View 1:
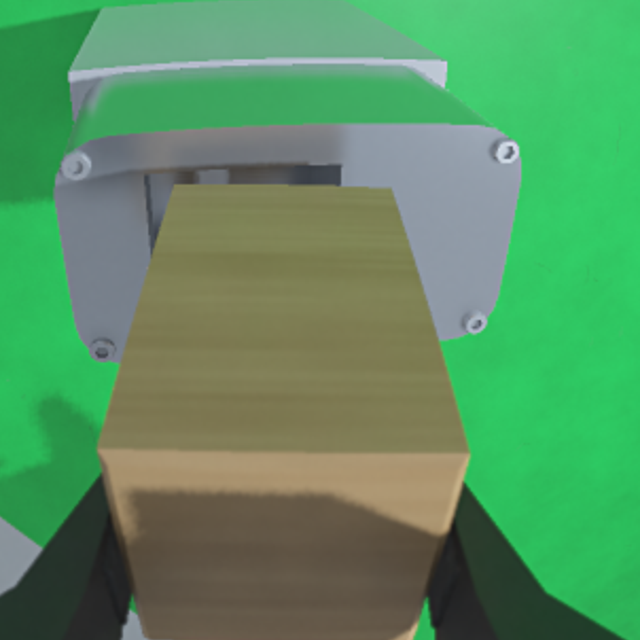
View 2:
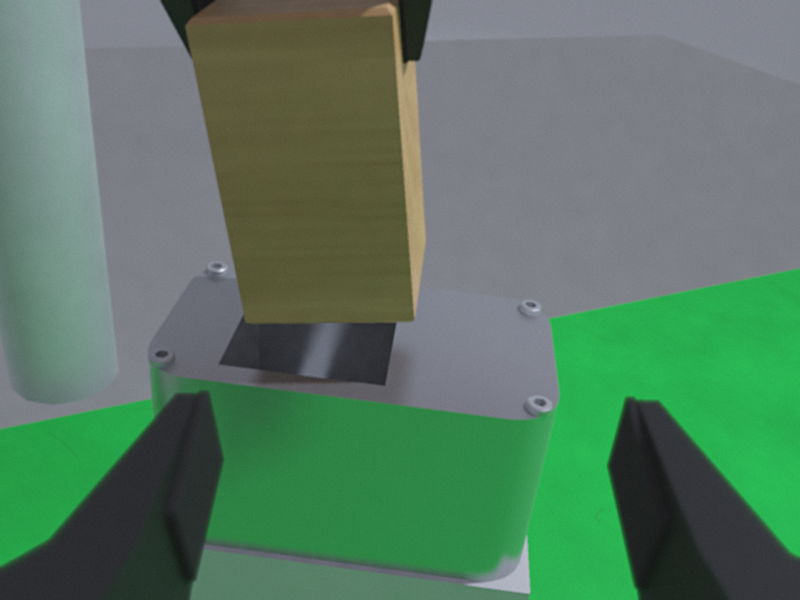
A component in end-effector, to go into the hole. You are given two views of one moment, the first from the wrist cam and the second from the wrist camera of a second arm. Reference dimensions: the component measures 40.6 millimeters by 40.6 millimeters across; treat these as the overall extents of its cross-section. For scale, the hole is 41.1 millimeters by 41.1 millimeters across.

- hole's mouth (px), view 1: [245, 255]
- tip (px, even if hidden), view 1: [281, 274]
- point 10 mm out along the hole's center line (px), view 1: [250, 277]
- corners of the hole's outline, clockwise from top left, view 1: [143, 174], [341, 164], [331, 326], [158, 339]
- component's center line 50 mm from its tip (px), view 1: [281, 452]
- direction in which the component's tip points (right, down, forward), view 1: [0.02, -0.65, 0.76]
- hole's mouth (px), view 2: [316, 329]
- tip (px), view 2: [342, 282]
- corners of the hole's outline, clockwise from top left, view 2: [259, 282], [400, 300], [385, 385], [218, 364]
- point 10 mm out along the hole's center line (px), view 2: [318, 297]
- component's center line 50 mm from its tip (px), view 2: [318, 91]
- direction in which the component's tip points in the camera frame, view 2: [0.07, 0.85, 0.52]
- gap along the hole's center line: 13.9 mm
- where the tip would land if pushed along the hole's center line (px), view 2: [339, 327]
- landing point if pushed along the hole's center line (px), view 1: [271, 243]

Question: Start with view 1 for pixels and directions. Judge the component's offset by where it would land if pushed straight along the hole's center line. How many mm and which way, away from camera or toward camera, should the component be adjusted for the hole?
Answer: 1.1 mm away from the camera.

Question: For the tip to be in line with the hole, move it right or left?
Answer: left

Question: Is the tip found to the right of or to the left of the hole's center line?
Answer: right
